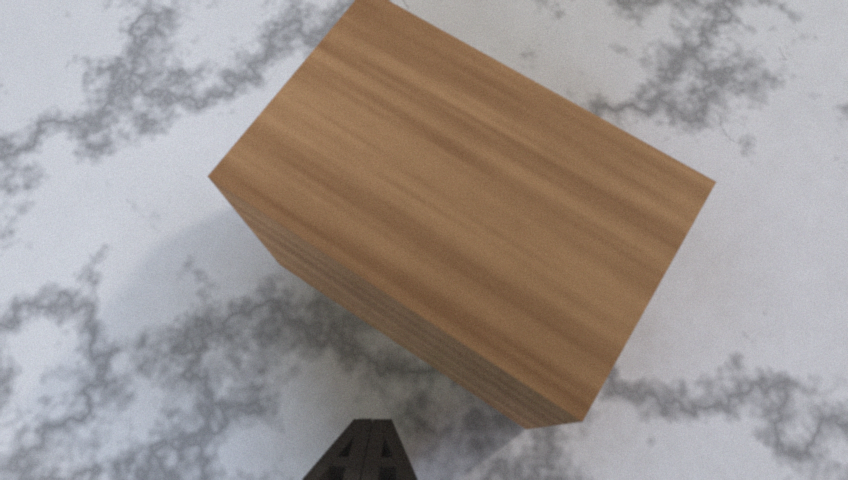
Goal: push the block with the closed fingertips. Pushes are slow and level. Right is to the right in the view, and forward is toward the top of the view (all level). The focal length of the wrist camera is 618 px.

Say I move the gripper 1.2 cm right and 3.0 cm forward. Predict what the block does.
It slides along with almost no turn.
